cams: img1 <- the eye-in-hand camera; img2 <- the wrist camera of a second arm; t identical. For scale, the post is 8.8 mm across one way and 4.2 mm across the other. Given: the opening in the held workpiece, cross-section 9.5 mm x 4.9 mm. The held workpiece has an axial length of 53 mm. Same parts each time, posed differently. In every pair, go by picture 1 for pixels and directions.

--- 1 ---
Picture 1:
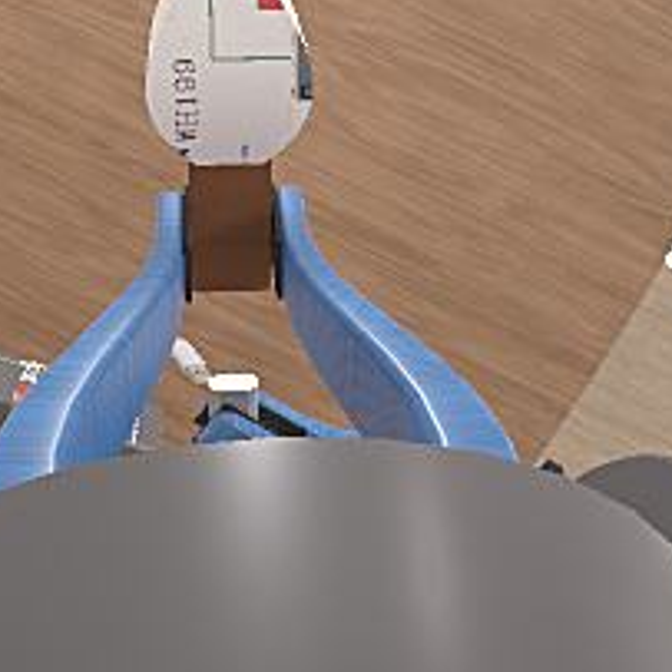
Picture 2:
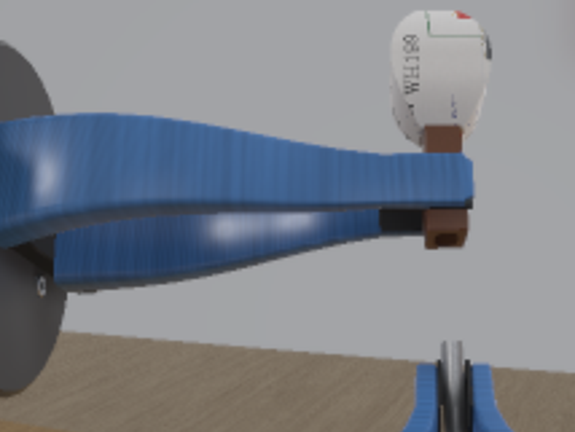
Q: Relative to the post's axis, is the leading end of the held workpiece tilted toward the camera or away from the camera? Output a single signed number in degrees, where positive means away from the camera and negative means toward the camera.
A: 0

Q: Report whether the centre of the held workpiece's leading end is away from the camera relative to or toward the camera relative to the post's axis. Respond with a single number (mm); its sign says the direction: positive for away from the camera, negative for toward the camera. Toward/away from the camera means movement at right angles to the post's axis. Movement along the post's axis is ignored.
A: 0.0

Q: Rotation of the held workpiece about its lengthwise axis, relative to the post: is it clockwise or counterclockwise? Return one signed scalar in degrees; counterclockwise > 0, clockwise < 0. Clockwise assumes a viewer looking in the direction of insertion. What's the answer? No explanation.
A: 0

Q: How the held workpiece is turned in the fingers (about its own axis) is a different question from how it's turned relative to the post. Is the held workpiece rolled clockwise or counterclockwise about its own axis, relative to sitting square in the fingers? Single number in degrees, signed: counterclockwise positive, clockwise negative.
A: 0

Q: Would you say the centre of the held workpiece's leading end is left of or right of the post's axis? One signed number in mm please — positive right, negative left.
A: 0.0

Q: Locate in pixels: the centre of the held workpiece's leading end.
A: x=231, y=278

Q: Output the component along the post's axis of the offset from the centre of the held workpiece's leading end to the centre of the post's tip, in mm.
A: 21.9

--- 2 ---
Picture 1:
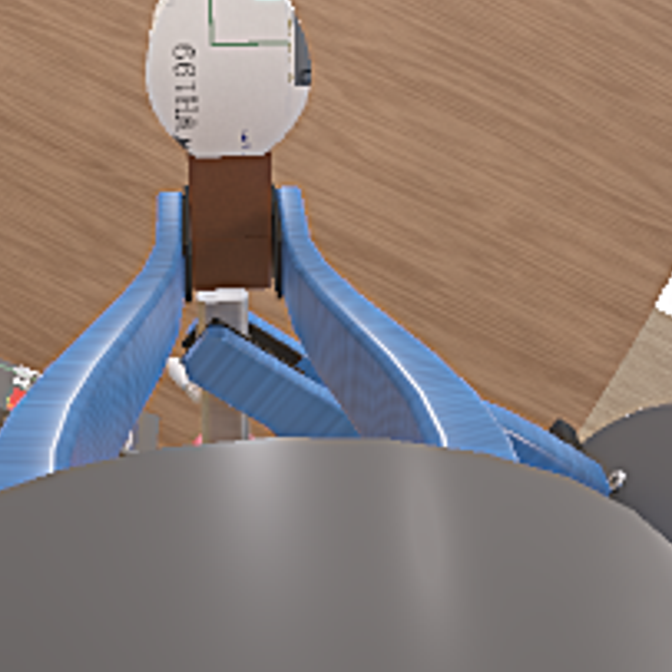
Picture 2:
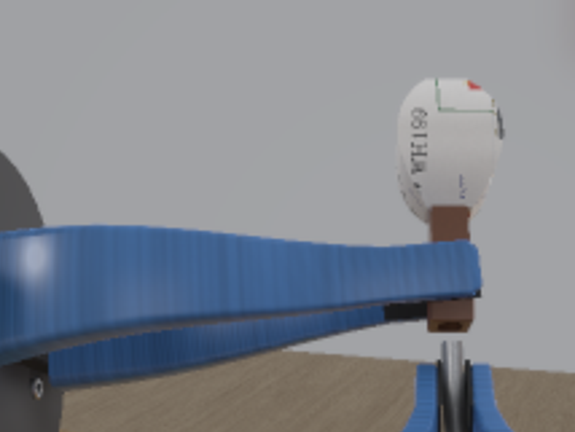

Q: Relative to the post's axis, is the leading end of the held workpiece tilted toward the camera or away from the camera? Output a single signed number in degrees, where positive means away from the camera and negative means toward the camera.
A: -2

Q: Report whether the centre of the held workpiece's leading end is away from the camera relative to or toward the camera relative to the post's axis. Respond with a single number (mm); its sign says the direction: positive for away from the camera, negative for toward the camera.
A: -0.1

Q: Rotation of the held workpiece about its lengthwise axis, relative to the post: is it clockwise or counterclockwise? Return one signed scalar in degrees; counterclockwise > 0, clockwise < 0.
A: 0

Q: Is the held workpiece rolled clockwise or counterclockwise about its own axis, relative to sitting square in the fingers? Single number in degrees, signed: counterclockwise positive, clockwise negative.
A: 0

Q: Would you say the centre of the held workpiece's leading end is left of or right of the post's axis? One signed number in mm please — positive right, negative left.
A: 1.6

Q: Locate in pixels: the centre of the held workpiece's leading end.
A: x=231, y=278

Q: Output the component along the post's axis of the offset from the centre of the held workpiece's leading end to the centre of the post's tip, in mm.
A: 3.2

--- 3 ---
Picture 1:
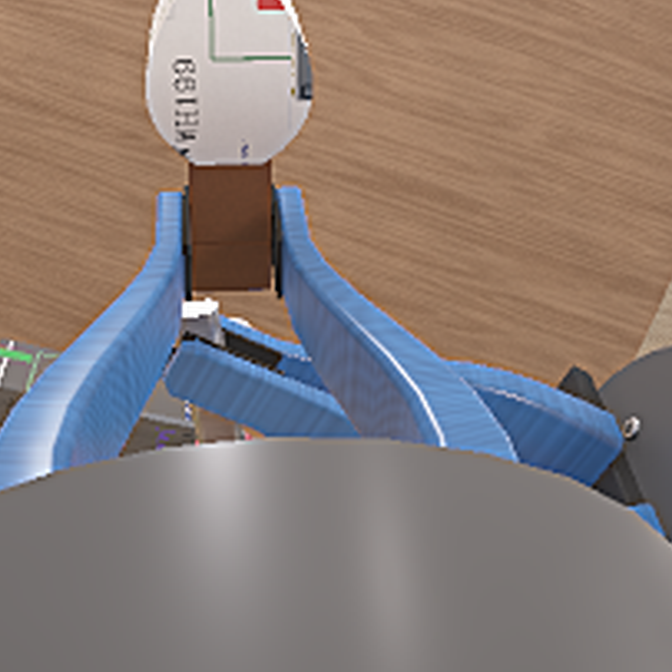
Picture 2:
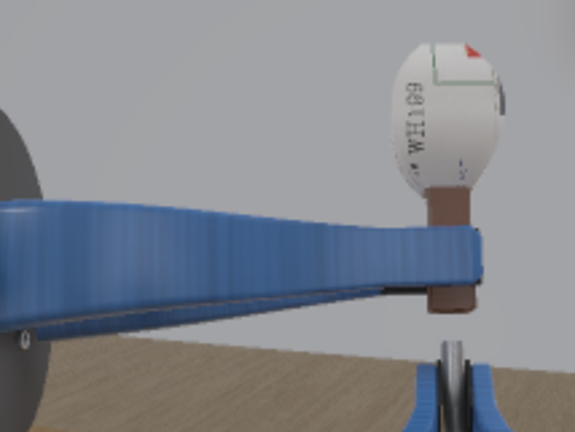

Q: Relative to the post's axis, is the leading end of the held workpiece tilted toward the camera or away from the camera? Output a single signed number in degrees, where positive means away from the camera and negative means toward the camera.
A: 1

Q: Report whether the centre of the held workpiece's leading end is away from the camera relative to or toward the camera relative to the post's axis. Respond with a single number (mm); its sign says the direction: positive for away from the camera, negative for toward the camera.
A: -1.0

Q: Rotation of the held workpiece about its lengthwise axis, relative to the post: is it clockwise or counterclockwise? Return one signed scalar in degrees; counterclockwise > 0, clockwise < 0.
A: 0

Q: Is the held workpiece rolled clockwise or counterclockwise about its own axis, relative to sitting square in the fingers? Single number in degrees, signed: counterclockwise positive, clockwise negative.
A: 0

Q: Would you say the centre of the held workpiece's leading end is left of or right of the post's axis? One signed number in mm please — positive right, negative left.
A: 7.7

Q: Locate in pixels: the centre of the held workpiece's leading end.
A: x=231, y=278

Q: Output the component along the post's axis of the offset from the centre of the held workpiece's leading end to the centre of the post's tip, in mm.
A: 4.9
